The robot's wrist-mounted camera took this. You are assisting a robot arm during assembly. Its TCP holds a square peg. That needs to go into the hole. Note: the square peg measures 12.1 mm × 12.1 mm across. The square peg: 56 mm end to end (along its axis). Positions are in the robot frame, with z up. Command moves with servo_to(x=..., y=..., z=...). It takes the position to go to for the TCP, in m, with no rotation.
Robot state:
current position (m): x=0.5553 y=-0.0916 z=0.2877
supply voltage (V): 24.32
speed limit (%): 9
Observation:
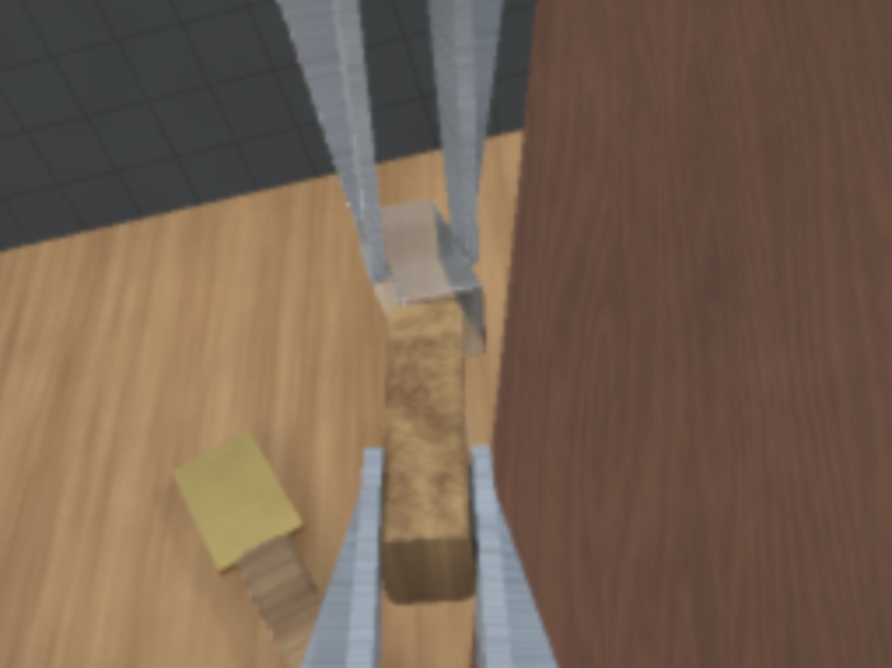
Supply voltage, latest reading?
24.32 V
